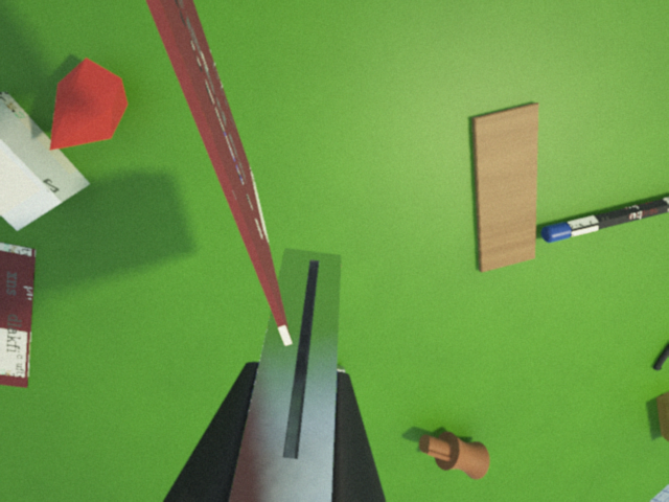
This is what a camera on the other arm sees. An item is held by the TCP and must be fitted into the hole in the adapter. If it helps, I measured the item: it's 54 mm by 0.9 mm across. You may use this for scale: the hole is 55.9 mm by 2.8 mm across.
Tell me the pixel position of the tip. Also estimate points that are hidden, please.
(264, 236)
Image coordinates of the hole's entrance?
(305, 336)
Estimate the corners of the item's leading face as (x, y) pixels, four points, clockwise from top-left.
(250, 179), (254, 178), (290, 336), (284, 338)
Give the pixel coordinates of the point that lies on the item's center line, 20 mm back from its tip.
(227, 133)
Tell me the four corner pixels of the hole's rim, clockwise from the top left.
(309, 259), (319, 260), (297, 459), (282, 457)
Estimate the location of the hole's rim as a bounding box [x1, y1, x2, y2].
[282, 259, 319, 459]
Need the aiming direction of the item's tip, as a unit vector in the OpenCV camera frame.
[0.18, 0.77, 0.61]
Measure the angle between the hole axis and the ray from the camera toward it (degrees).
38
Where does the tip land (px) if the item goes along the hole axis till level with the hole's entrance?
(262, 337)
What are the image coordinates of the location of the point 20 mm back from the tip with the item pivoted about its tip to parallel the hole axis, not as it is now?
(267, 133)
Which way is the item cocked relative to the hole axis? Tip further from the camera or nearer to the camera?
Nearer
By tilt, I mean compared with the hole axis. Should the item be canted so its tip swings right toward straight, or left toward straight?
Left
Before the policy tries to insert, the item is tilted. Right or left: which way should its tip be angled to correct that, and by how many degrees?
Left, 18 degrees
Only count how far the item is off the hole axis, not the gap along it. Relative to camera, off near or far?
Near
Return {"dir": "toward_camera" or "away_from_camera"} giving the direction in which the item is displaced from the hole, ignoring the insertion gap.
{"dir": "toward_camera"}
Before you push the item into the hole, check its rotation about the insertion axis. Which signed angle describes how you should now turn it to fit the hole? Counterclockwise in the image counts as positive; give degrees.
-17°
